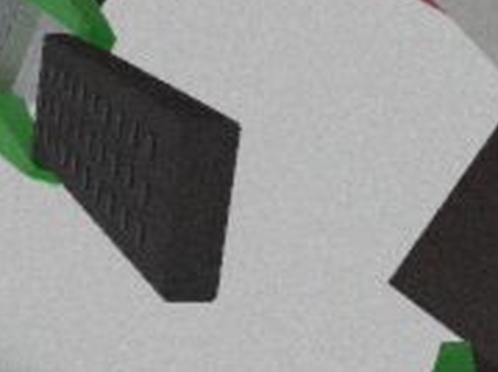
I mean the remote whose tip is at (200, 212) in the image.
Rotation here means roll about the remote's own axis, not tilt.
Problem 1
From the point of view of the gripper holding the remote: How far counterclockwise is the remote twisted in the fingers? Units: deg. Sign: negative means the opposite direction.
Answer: -15.0
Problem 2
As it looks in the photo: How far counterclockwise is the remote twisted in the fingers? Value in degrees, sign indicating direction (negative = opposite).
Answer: 15.0
